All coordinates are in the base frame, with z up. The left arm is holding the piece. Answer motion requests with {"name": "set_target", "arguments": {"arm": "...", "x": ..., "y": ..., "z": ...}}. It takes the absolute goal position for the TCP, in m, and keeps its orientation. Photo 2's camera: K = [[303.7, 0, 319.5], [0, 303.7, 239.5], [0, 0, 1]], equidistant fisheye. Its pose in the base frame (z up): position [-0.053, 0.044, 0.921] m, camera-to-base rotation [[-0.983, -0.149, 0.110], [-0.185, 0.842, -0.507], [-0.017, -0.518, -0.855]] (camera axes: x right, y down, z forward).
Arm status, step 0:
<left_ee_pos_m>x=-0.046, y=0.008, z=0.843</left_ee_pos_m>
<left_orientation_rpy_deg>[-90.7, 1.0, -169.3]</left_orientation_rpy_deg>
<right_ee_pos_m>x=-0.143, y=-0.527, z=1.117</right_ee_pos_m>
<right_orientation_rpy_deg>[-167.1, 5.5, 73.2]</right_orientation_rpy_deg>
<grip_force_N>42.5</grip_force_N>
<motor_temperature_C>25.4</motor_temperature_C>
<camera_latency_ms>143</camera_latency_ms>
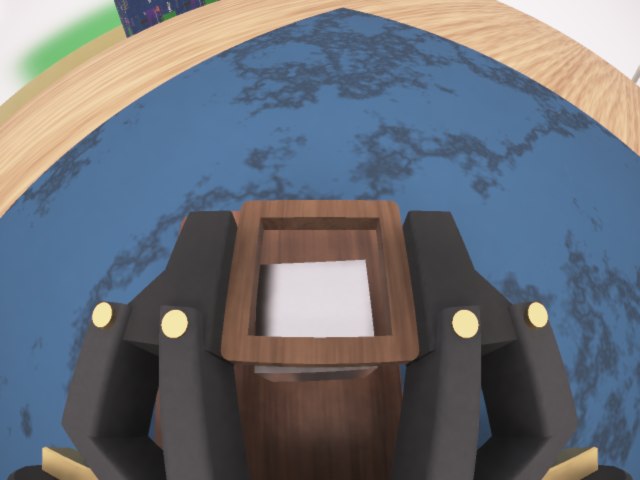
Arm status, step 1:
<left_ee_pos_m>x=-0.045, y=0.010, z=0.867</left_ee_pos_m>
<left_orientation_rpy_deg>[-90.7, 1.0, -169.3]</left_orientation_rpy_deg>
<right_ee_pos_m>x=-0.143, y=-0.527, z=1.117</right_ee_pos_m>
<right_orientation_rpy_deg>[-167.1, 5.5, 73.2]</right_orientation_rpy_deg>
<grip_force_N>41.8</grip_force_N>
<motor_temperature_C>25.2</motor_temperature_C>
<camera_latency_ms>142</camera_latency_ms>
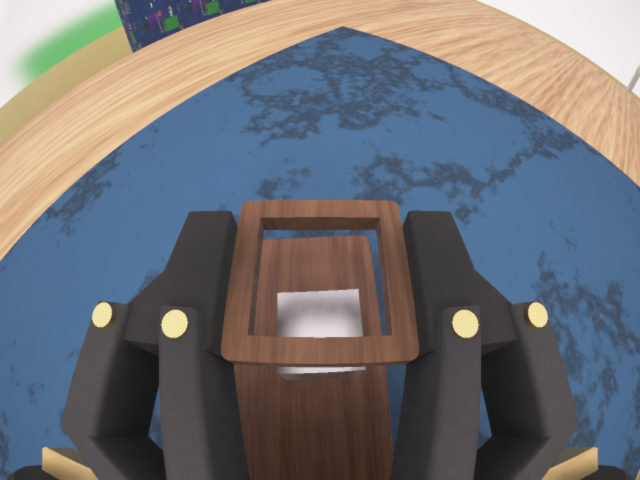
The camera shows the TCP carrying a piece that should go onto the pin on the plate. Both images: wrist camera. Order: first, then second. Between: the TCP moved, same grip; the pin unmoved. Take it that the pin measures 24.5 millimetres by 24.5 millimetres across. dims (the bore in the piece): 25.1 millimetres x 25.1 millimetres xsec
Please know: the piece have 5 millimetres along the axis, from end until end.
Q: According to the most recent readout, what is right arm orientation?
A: [-167.1, 5.5, 73.2]
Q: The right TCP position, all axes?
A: x=-0.143, y=-0.527, z=1.117
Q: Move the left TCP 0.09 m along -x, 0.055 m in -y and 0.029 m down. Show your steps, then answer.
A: Now at x=-0.045, y=0.010, z=0.867
Move by x=-0.090, y=-0.055, z=-0.029
x: -0.045 - 0.090 = -0.135
y: 0.010 - 0.055 = -0.045
z: 0.867 - 0.029 = 0.838
So: {"name": "set_target", "arguments": {"arm": "left", "x": -0.135, "y": -0.045, "z": 0.838}}
